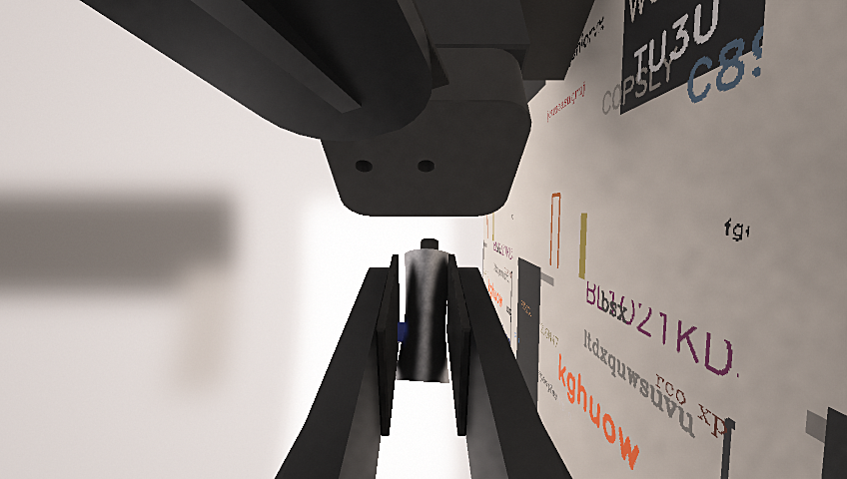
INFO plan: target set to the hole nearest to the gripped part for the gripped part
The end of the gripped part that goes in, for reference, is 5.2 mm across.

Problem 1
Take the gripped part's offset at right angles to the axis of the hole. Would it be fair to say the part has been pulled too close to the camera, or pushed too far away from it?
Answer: pushed
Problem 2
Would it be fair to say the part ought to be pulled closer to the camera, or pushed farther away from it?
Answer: pulled
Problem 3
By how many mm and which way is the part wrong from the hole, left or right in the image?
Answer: 1 mm right
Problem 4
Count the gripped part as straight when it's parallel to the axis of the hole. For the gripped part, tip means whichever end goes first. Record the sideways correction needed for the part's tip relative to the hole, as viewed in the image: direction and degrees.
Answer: Left, 4°
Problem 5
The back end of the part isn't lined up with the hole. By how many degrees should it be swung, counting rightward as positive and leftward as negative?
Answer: +4°
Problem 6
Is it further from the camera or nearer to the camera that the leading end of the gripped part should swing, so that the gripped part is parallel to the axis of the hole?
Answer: further
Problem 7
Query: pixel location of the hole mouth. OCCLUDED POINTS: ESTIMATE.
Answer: (426, 166)
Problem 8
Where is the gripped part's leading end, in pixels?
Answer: (429, 241)
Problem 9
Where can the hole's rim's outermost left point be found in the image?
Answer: (417, 166)
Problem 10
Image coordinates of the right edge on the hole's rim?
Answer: (435, 166)
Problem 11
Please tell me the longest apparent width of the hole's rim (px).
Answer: 18 px
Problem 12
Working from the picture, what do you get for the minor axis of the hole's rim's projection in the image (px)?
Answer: 12 px
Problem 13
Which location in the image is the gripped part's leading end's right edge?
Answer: (439, 241)
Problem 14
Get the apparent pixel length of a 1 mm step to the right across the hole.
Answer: 3.3
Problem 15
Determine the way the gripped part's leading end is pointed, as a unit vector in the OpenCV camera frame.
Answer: [0.06, -0.93, 0.35]
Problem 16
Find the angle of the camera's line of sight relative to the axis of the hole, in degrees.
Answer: 49 deg
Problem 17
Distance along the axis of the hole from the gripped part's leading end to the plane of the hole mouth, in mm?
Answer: 23 mm
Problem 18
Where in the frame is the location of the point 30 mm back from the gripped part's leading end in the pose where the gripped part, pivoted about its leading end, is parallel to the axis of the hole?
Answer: (430, 350)
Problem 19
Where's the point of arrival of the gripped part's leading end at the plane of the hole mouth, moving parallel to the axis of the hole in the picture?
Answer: (429, 176)
